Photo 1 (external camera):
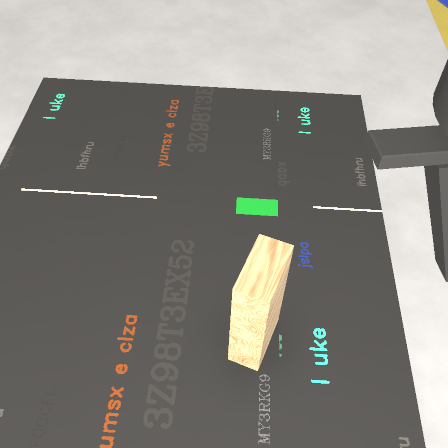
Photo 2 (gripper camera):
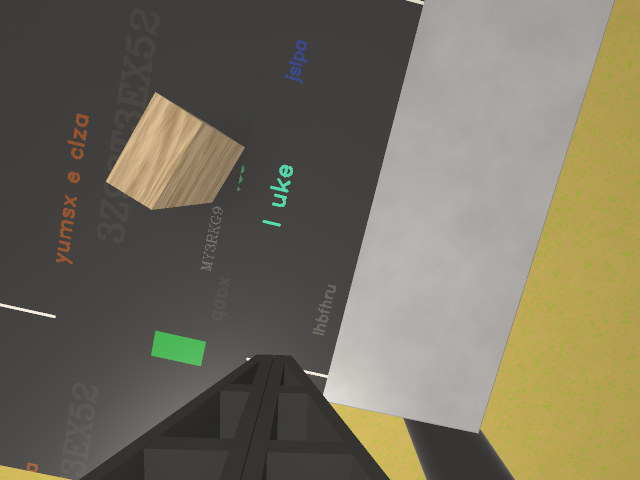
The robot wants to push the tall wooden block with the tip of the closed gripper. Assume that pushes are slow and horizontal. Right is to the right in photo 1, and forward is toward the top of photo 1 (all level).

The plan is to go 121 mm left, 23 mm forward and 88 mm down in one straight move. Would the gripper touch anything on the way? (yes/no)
no

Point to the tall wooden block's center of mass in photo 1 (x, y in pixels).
[258, 306]
